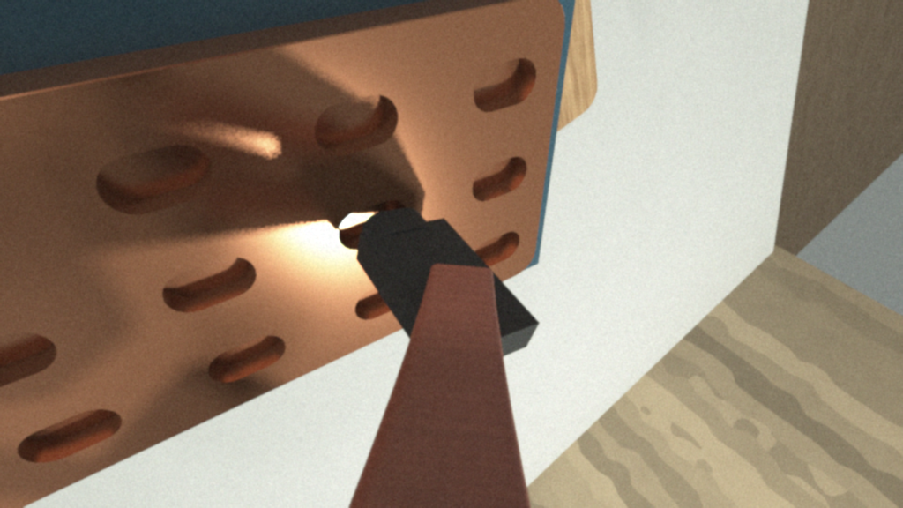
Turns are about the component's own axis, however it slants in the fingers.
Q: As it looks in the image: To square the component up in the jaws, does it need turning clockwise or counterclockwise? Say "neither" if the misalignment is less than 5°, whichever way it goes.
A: counterclockwise
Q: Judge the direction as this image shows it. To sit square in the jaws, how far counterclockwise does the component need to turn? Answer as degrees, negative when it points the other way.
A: 15
